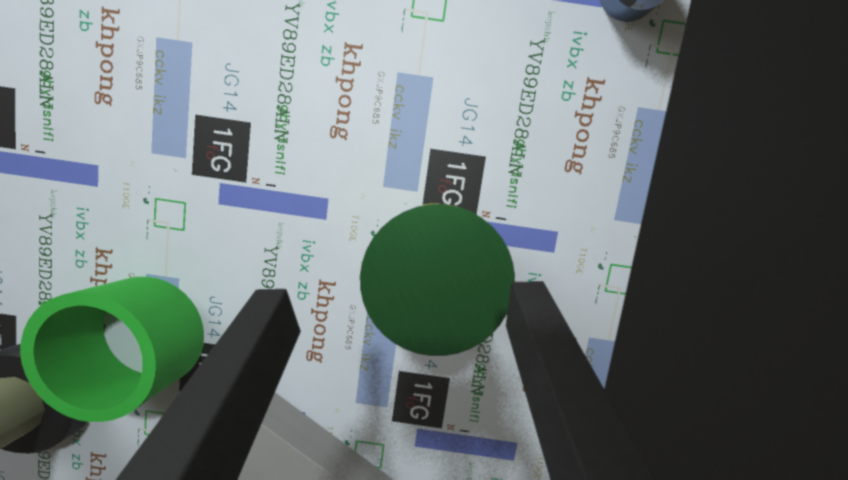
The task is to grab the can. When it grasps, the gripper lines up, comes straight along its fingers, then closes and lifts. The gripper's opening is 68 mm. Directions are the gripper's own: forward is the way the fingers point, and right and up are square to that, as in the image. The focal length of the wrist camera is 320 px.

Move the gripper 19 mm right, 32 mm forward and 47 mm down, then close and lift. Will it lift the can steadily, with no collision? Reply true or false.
false

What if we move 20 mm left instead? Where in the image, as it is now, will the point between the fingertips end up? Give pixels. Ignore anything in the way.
(338, 310)

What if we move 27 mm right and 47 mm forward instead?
(467, 231)
